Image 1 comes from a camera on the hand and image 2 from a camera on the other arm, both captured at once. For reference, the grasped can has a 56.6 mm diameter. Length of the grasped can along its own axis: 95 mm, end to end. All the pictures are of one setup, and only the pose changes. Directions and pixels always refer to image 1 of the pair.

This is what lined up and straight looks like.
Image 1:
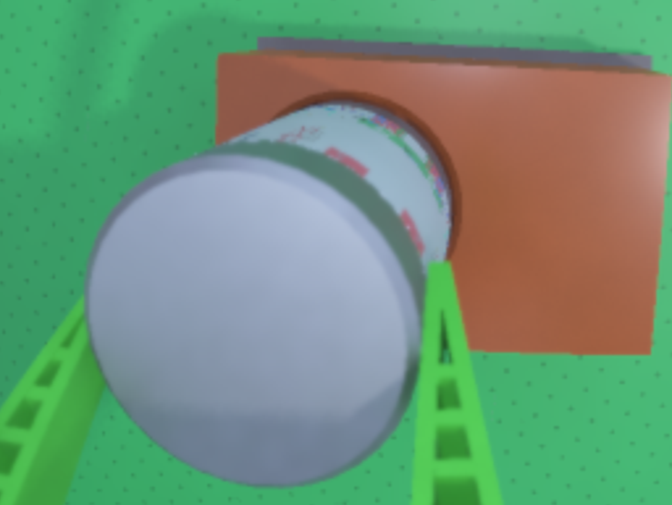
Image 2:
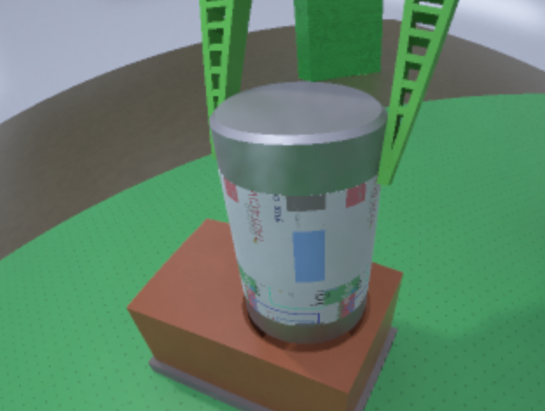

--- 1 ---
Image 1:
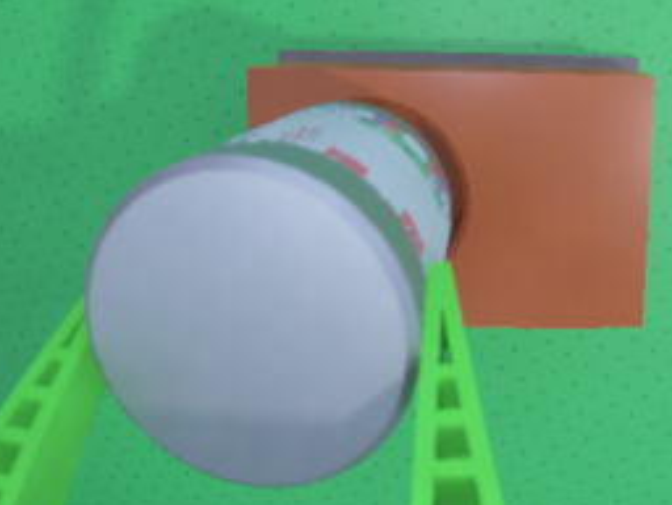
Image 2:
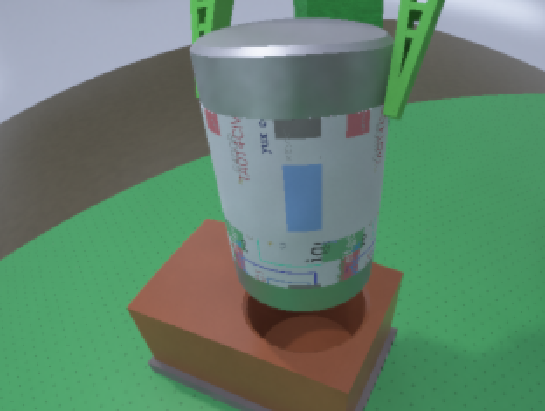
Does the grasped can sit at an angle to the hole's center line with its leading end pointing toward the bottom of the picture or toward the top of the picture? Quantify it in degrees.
0.0°
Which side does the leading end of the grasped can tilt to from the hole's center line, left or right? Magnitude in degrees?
0.0°
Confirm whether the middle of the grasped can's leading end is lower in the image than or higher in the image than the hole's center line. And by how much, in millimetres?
4.0 mm higher

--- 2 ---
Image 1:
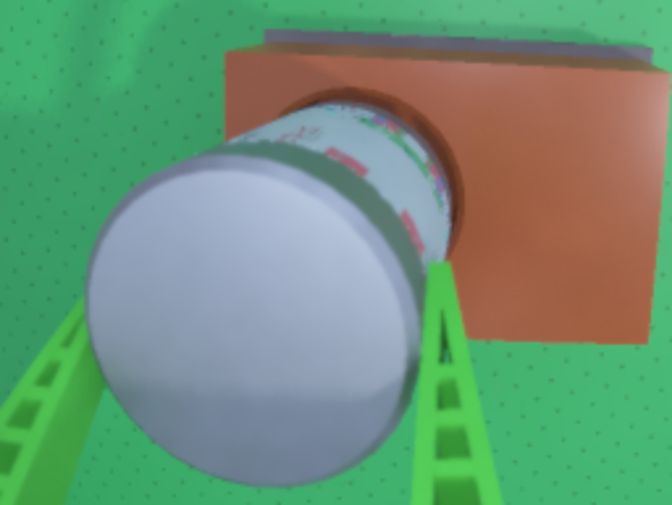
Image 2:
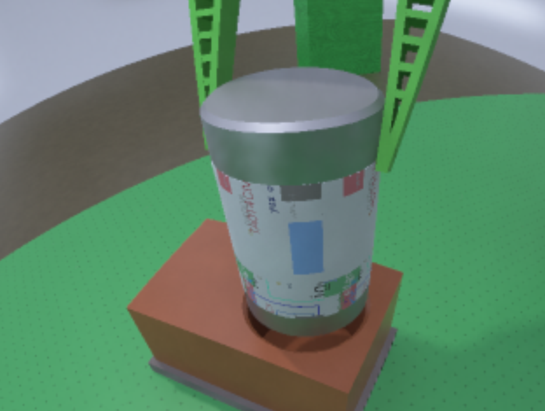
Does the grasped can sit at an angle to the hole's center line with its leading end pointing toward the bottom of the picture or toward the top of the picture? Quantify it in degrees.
2.1° down
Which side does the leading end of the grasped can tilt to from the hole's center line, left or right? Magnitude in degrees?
0.6° left
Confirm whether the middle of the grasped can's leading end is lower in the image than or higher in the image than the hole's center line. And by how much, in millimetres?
0.3 mm lower
